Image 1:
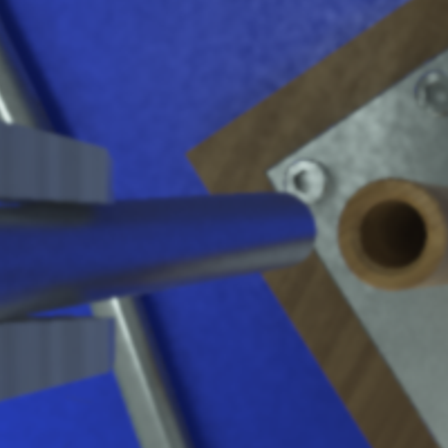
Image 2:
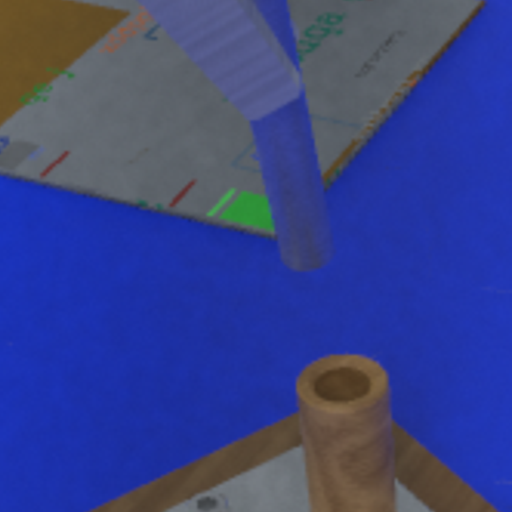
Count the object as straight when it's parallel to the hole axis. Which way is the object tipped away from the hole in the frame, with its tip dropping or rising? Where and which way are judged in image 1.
rising
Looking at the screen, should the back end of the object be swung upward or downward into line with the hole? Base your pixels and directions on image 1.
upward
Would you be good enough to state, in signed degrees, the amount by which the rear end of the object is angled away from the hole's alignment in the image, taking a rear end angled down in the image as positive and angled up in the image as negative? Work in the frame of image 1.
+4.5°
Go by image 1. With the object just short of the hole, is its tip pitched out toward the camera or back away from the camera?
Out toward the camera
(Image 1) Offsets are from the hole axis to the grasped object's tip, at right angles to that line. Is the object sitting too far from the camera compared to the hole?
Yes
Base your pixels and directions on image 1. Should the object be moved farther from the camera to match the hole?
No
